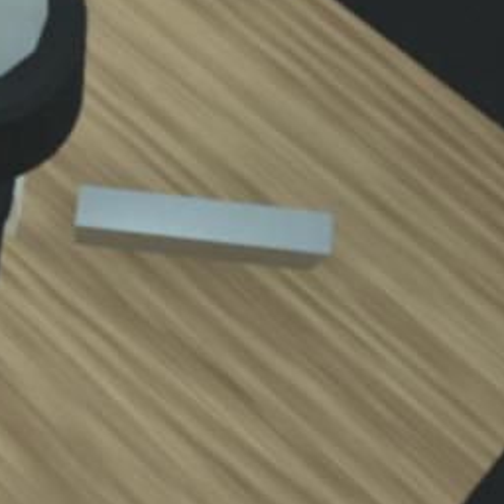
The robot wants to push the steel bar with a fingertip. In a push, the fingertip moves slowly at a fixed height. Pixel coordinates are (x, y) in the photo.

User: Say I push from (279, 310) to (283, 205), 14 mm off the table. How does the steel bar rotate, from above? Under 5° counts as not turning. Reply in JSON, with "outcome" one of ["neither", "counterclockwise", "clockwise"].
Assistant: {"outcome": "counterclockwise"}
